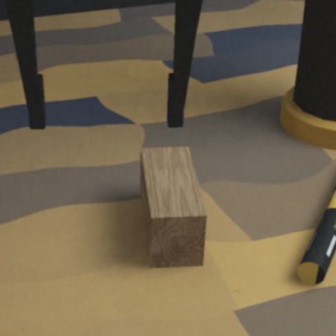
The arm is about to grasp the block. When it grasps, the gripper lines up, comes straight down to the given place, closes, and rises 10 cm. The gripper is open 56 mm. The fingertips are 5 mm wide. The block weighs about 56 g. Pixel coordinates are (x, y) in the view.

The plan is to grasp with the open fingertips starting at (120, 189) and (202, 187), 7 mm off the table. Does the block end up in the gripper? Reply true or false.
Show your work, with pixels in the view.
Way in: clear.
The fingers overlap it by 30 mm from their tips.
Width at the pads: 32 mm
Once gripped, the pads press on it head-on.
Weight: about 56 g
Center of mass: (170, 204), 36 mm horizontally from the middle of where it's gripped
The pads can hold that.
Answer: true
